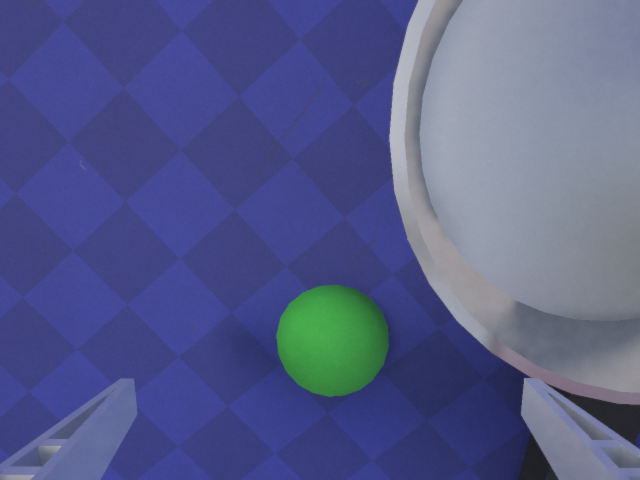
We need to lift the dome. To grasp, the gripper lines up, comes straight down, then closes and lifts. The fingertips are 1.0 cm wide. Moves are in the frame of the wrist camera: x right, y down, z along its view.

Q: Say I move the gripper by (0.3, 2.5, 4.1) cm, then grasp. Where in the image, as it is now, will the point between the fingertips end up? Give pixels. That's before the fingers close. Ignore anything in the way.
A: (335, 436)

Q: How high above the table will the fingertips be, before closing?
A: 1.2 cm

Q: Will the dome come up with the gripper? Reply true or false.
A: false
